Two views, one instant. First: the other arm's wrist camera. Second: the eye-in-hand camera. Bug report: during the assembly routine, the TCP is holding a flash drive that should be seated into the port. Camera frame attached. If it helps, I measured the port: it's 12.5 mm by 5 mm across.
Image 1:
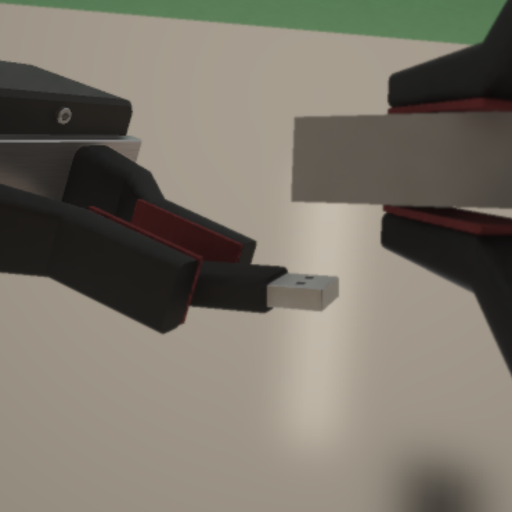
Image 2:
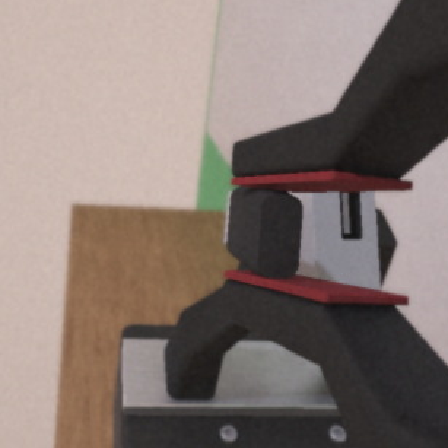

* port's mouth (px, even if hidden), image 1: (338, 160)
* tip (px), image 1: (331, 293)
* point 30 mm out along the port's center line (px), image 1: (217, 160)
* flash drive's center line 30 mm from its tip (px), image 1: (201, 283)
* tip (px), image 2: (235, 217)
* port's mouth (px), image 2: (350, 212)
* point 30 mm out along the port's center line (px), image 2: (406, 211)
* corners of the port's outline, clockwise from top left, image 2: (338, 186), (359, 185), (363, 239), (341, 240)
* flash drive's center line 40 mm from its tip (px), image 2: (276, 234)
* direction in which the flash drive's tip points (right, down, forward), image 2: [-0.06, 0.05, 1.00]
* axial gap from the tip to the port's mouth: 0.6 mm
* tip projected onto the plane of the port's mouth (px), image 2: (235, 217)
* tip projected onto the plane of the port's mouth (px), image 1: (333, 293)
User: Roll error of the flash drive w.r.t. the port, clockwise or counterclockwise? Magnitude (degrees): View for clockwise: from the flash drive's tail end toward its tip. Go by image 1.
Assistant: clockwise, 6°
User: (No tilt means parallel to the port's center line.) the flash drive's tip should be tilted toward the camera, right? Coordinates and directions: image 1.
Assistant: yes
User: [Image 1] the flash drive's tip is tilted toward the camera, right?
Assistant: no
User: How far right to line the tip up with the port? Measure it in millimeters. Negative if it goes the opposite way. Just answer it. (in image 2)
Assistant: 27.4
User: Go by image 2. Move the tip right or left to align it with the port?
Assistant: right
